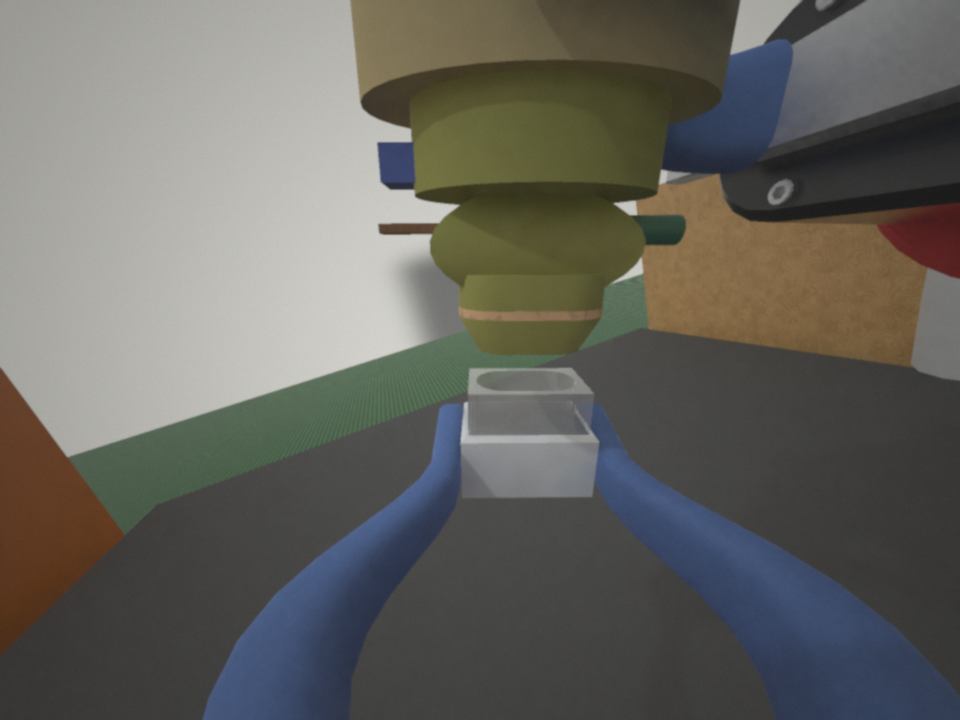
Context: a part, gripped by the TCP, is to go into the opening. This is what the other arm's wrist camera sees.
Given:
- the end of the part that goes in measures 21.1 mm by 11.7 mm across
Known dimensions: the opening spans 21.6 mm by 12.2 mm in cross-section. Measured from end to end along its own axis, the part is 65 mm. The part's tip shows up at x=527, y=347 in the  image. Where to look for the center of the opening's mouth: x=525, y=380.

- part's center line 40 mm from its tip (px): x=542, y=20
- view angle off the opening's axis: 69°
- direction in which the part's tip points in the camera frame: [0.00, 0.95, 0.30]
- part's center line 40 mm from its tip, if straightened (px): x=542, y=19
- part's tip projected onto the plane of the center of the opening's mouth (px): x=524, y=416

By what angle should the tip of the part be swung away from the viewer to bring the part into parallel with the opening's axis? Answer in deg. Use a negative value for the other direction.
0

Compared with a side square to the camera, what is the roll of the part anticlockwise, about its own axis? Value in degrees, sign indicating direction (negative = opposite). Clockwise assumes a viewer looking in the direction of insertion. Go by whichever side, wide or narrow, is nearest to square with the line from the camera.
9

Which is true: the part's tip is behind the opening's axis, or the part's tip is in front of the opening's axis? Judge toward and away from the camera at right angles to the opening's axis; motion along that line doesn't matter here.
in front
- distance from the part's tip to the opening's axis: 17.1 mm
